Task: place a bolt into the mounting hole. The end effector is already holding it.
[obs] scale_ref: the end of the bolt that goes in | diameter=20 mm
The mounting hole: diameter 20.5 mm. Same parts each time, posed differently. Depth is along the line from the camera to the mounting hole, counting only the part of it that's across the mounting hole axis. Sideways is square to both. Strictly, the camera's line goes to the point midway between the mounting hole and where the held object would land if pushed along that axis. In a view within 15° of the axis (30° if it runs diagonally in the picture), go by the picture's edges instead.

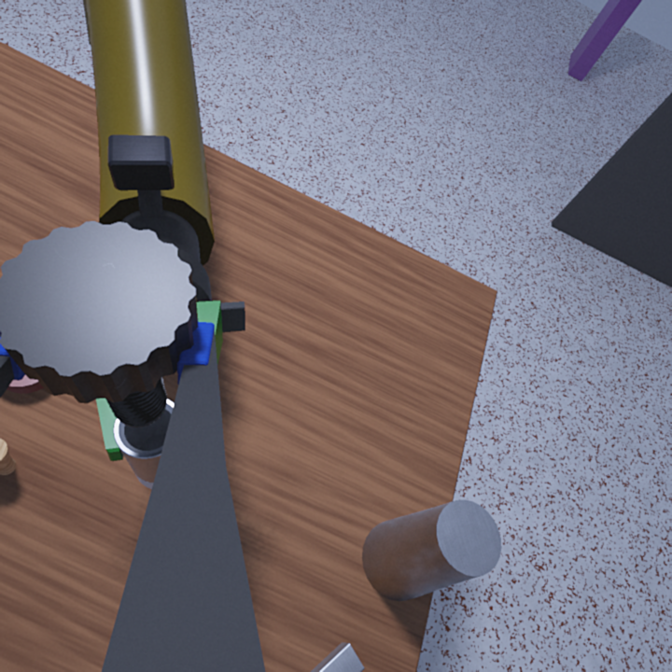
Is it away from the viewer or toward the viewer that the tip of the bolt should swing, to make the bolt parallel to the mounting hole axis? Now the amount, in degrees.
0°
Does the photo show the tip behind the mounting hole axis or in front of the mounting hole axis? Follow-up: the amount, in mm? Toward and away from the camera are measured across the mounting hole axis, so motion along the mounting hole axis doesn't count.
0.0 mm
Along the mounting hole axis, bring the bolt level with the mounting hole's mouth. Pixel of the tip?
(149, 425)

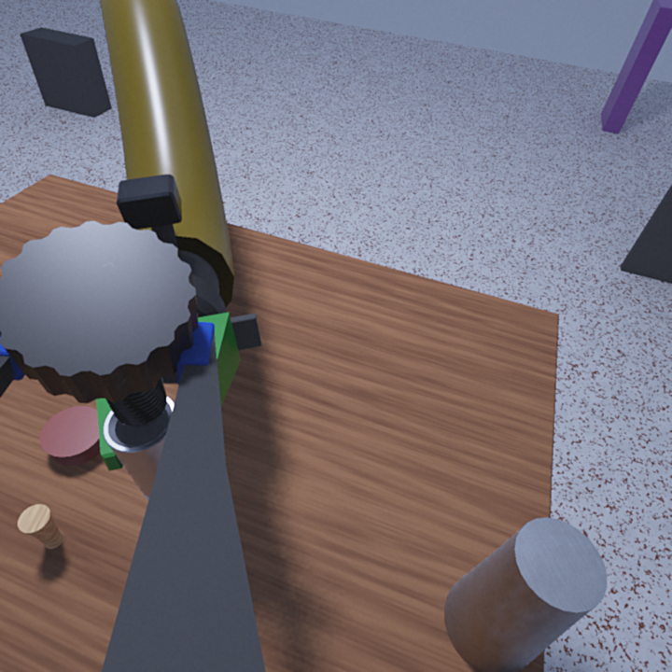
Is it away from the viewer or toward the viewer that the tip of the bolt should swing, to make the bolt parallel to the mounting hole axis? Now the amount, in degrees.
Toward, 17°
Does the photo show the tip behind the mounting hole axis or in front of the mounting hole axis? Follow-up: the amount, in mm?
Behind, 0.7 mm
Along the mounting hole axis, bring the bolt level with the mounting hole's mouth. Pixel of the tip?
(146, 415)

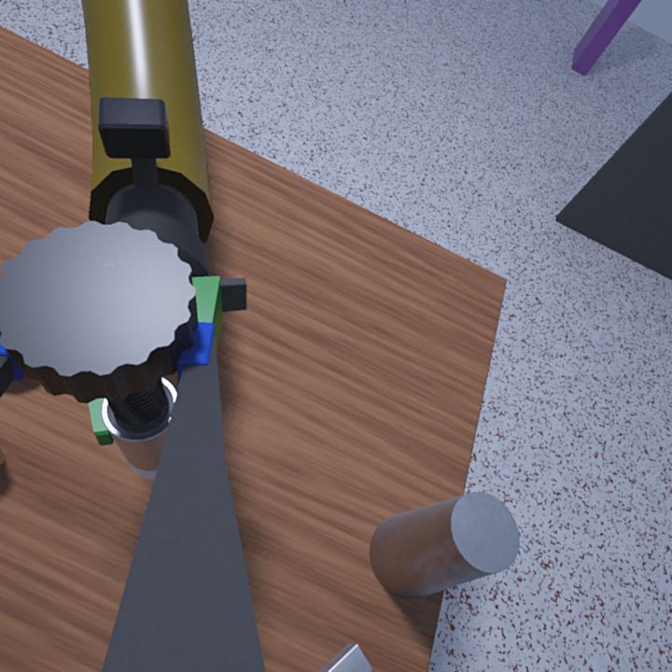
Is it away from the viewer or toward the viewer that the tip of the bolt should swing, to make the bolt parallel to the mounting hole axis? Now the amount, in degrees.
0°
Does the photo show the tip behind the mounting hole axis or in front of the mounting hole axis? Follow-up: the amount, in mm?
Behind, 0.1 mm
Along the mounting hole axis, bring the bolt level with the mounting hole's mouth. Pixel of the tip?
(141, 405)

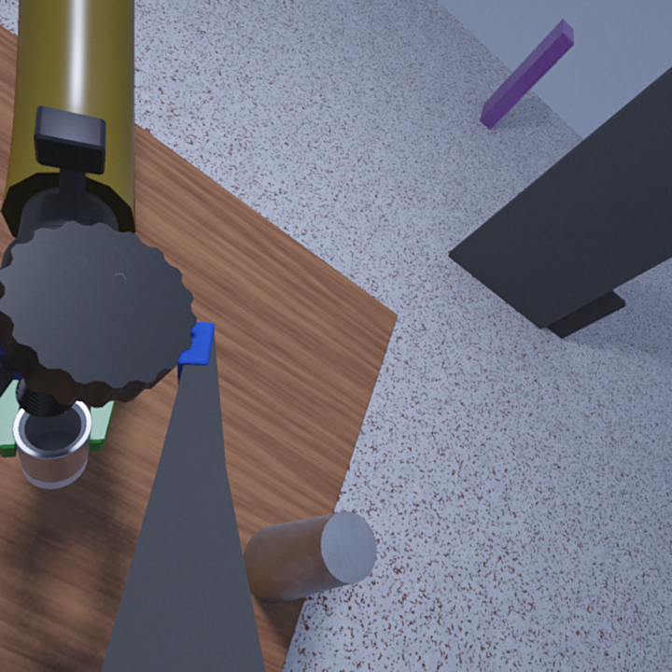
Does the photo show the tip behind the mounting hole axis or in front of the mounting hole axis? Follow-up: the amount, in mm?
Behind, 2.6 mm
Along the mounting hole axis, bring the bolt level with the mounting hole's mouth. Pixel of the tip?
(48, 419)
